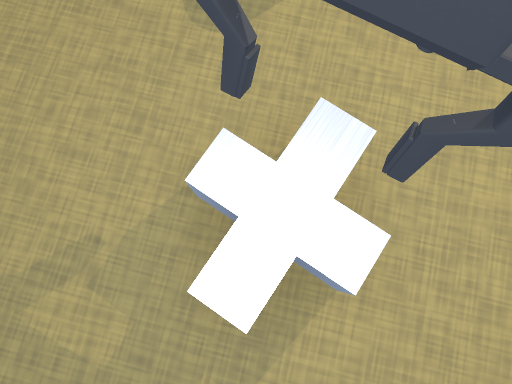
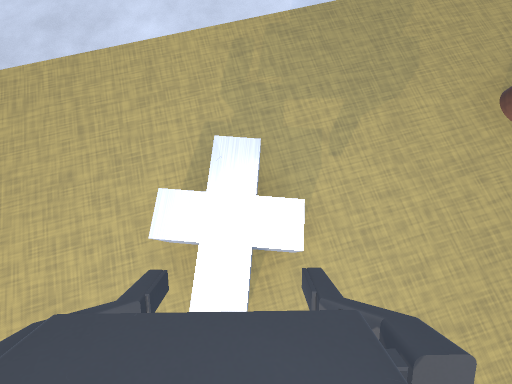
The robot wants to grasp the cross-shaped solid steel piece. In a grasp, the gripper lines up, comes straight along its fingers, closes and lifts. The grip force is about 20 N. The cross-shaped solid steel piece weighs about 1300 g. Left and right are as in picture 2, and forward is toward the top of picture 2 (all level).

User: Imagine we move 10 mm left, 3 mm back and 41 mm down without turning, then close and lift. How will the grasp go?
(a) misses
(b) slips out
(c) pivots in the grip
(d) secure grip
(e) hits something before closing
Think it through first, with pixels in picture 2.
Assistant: Open fingertips: (175, 279) and (274, 278)
Their height above the table: 9 mm
Way in: clear.
The fingers overlap it by 30 mm from their tips.
Width at the pads: 31 mm
Once gripped, the pads press on it about 5° from head-on.
Weight: about 1300 g
Center of mass: (231, 222)
That's more twist than the pads can resist.
Answer: c
